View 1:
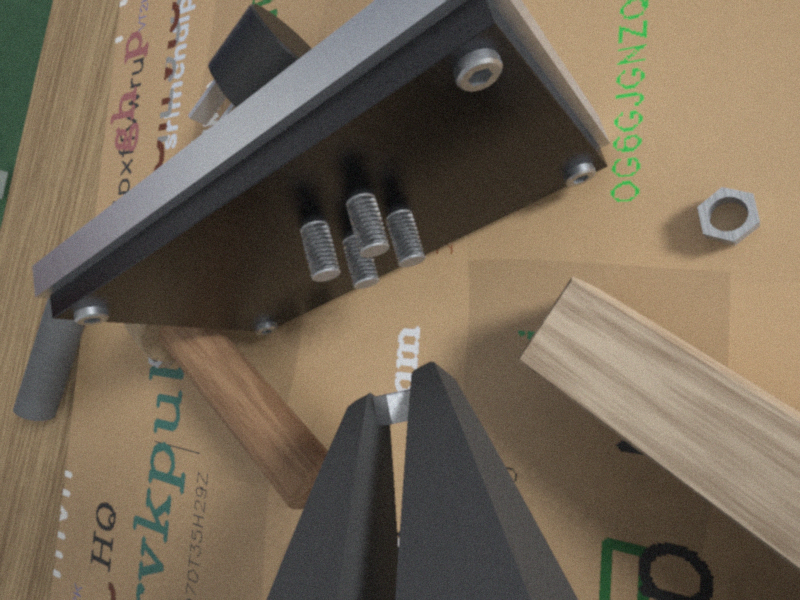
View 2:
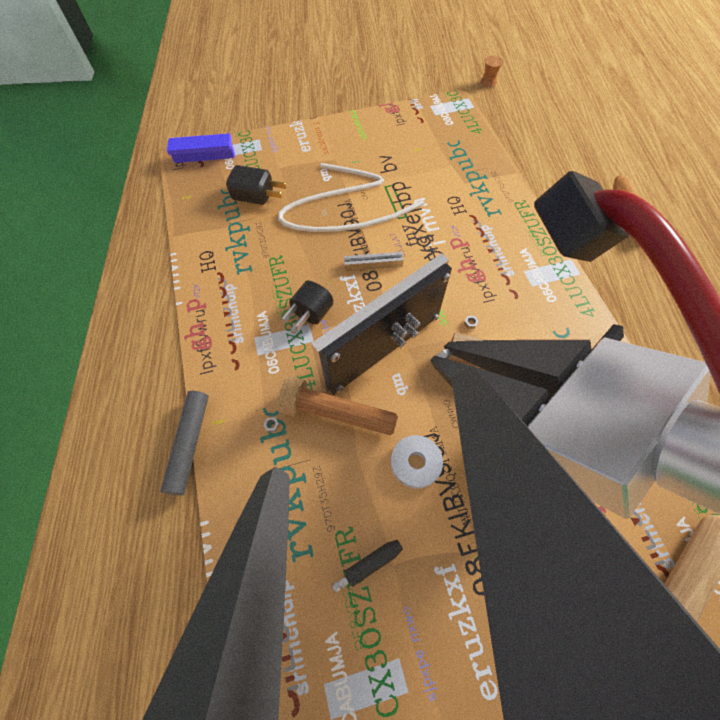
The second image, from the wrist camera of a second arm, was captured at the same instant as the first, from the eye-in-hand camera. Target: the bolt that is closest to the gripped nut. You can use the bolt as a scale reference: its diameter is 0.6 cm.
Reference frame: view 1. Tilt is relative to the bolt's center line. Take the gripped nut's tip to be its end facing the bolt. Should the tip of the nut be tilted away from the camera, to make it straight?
Yes
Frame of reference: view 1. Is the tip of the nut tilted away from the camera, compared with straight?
No
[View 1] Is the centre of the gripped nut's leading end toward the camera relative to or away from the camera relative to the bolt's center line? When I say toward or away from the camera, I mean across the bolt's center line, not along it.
Away
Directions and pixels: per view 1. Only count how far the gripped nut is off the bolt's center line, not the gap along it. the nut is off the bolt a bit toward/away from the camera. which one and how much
away, 1.3 mm
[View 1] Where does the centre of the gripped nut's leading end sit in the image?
[403, 390]
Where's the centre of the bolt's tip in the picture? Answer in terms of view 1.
[374, 251]
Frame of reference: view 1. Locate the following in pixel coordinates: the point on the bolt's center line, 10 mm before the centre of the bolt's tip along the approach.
[388, 300]
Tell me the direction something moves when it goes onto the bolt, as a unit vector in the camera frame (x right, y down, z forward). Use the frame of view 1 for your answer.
[-0.26, -0.92, 0.28]
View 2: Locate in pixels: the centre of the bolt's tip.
[417, 326]
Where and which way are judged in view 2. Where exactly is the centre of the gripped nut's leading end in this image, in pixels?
[441, 353]
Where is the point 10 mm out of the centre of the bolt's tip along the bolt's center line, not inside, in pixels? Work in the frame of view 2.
[427, 335]
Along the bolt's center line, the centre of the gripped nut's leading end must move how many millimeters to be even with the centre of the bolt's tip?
26.3 mm
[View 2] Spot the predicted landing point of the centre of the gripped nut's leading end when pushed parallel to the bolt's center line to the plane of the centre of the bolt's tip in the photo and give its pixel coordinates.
[415, 327]
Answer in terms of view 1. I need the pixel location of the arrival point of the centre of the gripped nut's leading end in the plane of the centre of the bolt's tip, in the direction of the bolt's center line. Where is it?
[366, 255]
